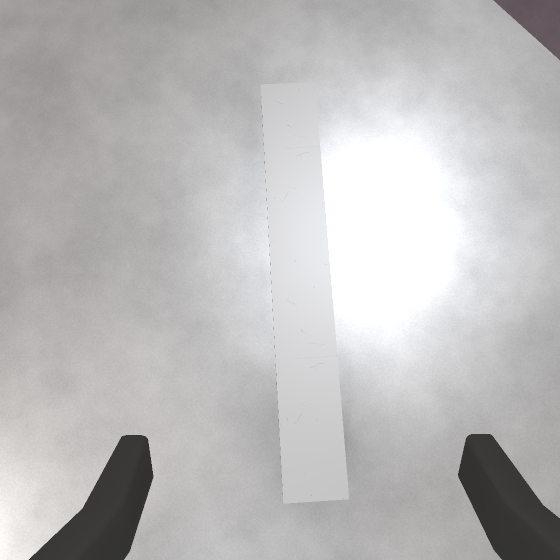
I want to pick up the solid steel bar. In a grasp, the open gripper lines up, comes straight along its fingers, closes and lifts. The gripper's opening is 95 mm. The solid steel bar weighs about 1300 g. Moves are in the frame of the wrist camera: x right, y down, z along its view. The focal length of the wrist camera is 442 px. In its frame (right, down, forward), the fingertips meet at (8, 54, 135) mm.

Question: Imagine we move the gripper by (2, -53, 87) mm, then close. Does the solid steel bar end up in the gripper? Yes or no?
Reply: No
